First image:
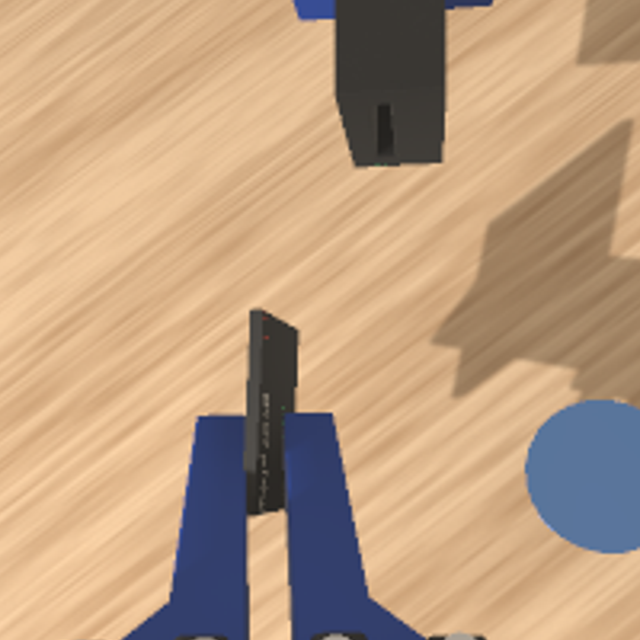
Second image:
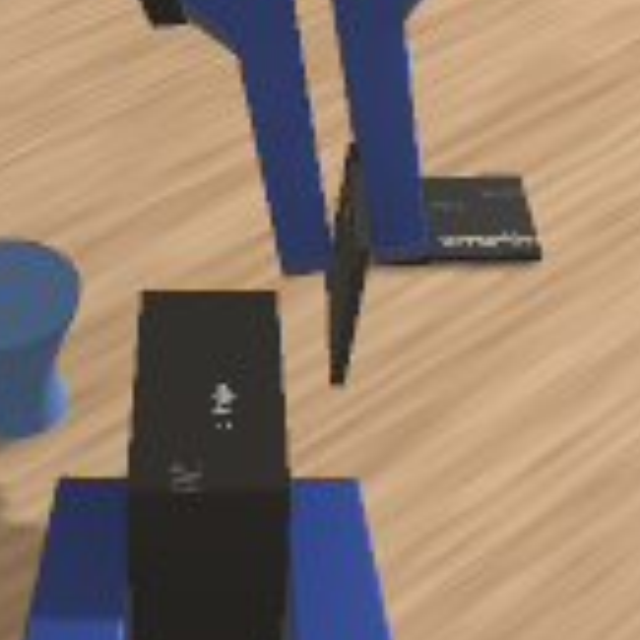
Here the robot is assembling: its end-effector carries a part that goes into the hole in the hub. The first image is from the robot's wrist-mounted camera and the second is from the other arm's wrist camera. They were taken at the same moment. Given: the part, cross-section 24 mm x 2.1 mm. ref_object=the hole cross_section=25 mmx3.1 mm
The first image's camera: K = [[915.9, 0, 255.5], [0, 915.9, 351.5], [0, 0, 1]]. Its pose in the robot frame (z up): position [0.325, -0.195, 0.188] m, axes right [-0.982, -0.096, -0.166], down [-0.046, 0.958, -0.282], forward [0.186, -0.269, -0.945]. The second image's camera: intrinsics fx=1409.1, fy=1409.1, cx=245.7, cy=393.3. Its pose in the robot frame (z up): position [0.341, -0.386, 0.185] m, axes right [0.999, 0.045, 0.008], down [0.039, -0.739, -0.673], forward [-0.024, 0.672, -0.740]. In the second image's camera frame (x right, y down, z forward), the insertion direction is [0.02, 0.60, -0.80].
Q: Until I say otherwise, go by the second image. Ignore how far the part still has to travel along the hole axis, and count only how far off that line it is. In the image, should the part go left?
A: Yes

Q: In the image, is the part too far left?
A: No

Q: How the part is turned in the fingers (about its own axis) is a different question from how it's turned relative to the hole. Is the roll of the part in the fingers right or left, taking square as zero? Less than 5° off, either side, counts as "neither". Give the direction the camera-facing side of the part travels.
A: right

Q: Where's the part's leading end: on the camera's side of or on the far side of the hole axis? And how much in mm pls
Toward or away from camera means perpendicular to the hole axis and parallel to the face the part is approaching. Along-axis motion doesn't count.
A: 7.8 mm to the far side

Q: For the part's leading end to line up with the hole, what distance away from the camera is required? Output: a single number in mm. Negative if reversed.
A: -7.8

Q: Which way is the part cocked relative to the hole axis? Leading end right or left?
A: left

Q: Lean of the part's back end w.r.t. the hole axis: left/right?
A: right

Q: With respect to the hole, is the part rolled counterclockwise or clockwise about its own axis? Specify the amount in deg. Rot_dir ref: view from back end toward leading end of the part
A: 5.5° counterclockwise
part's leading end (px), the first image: [276, 319]
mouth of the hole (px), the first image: [383, 133]
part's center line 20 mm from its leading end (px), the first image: [271, 438]
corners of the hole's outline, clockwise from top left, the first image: [368, 106], [389, 104], [395, 156], [377, 157]
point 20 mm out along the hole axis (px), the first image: [384, 255]
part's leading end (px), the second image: [350, 321]
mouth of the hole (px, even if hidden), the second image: [223, 412]
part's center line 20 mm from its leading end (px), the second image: [345, 248]
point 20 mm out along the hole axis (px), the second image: [222, 321]
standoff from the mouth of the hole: 29.2 mm
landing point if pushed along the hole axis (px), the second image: [367, 450]
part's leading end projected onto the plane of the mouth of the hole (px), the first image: [276, 151]
